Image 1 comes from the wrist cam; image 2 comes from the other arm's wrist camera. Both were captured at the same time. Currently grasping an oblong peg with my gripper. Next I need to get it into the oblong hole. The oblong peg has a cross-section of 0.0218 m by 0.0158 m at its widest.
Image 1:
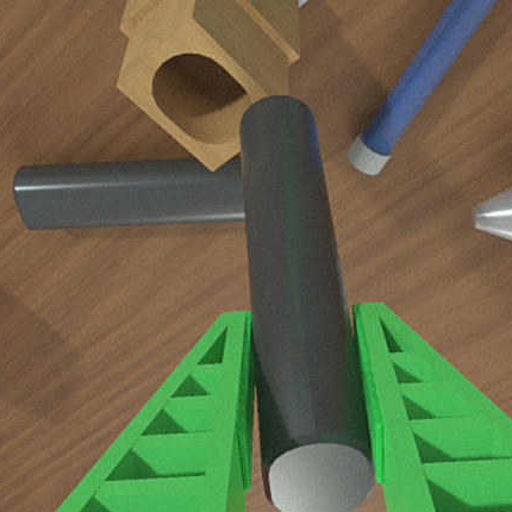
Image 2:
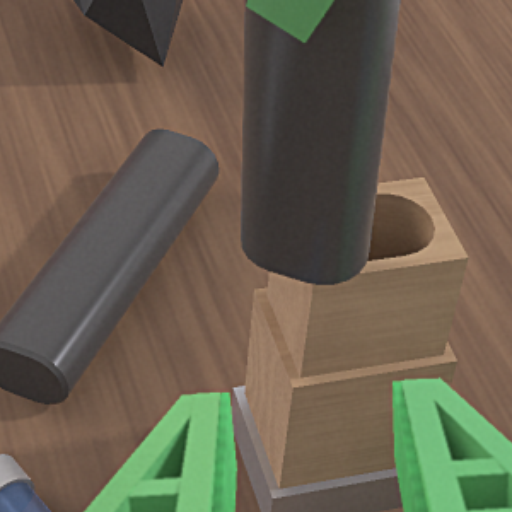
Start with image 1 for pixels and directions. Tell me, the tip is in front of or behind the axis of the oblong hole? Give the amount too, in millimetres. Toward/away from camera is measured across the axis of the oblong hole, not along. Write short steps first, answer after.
Image 1: tip at [278, 138], oblong hole at [203, 100]
Image 2: tip at [304, 249], oblong hole at [371, 226]
Let g be the gap along the axis, d the offset away from image 1's camera, and s the offset to the right in image 1
s ≈ 16.1 mm
In image 1 it looks 5.1 mm out along the axis: 0.53 g + 0.85 d - 0.07 s = 5.1
In image 2 it looks -5.6 mm out along the axis: 0.76 g + 0.23 d - 0.6 s = -5.6
Solving: g = 3.9 mm, d = 4.9 mm
=> behind, 4.9 mm

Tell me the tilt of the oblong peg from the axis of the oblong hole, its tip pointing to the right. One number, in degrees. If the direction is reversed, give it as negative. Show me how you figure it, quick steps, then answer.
Tip at [278, 138]
50 mm back along its center line: [298, 311]
If it were straight, that would be at [275, 308]
The difference has a component of 23.3 px to the right
At about 5.96 px/mm, that's 23.3 / 5.96 = 3.9 mm
Its back end leans asin(3.9 / 50) = 4° that way, so its tip points to the left
=> -4

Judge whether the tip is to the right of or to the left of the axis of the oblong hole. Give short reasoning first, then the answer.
Tip at [278, 138], oblong hole at [203, 100]
Gap along the axis ≈ 3.9 mm
Pushed straight in, it lands at [278, 127]
Its miss has a component of 76.8 px to the right
Scale that way ≈ 4.77 px/mm
Offset = 76.8 / 4.77 = 16.1 mm
=> right

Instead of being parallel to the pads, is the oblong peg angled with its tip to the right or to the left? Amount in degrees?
left, 2 degrees

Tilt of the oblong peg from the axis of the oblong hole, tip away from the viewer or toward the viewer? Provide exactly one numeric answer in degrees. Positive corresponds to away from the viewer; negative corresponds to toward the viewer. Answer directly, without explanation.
-1

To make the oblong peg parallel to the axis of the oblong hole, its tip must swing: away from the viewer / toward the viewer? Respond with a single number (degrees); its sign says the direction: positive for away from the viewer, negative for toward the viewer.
1

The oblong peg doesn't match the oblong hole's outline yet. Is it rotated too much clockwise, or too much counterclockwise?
It's rotated too much clockwise.

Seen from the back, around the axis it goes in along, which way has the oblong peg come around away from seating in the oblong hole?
Clockwise
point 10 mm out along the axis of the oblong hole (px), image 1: [199, 127]
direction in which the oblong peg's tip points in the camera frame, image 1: [-0.06, -0.73, 0.68]
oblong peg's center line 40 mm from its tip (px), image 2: [318, 53]
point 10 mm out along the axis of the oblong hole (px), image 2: [379, 181]
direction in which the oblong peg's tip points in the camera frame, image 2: [-0.02, 0.61, 0.79]
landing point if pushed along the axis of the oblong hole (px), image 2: [302, 266]

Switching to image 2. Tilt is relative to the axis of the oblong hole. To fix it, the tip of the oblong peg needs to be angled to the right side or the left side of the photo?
It needs to be angled to the left side.

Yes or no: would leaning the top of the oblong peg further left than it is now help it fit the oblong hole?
no

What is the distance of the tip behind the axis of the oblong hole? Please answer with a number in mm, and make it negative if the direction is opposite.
-12.9

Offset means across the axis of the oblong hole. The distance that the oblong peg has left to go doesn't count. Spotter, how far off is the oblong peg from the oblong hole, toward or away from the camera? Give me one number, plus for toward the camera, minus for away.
+12.9 mm
